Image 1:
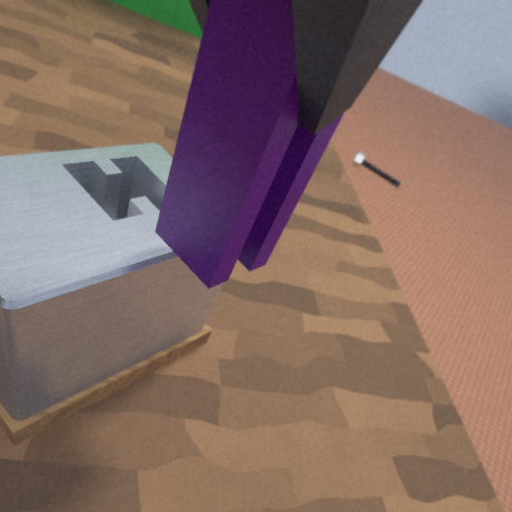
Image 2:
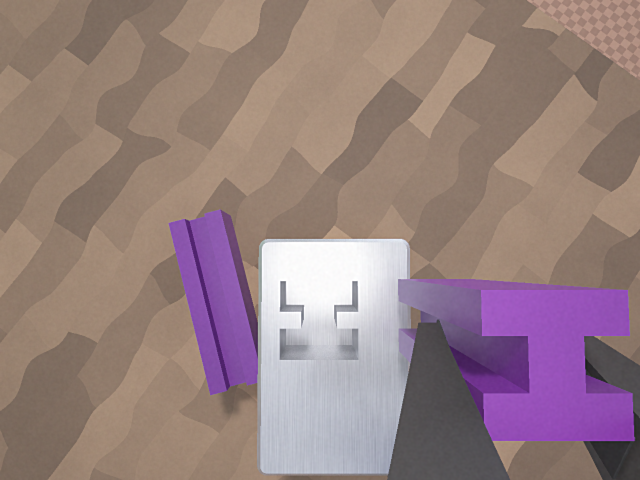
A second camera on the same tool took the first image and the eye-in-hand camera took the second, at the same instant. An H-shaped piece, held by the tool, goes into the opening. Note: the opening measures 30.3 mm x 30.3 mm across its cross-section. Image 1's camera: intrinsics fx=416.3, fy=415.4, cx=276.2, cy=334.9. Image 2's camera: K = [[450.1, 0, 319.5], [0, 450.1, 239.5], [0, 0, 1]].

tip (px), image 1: (212, 249)
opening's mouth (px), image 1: (126, 185)
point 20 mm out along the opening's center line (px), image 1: (134, 133)
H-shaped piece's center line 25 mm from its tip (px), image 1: (237, 184)
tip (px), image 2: (434, 314)
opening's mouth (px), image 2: (319, 320)
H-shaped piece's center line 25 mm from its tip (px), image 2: (454, 322)
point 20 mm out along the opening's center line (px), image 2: (318, 326)
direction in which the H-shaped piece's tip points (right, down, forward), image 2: [0.00, 0.06, 1.00]
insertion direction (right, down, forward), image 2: [0.00, 0.06, 1.00]
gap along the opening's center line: 6.1 mm
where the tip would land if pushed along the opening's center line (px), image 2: (430, 313)
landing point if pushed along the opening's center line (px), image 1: (207, 262)
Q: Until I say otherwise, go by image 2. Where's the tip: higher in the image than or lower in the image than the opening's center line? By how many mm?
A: higher, 2.7 mm
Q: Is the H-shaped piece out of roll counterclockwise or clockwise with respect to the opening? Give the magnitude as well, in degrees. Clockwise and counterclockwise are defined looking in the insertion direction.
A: 0 degrees
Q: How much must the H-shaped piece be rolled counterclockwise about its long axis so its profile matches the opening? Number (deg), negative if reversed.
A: 0
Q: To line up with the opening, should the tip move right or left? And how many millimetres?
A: left, 42.8 mm
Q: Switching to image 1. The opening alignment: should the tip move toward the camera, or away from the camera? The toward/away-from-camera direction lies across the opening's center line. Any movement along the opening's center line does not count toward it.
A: away
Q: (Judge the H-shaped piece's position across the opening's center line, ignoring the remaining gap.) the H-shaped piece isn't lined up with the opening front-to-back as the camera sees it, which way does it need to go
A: back, away from the camera
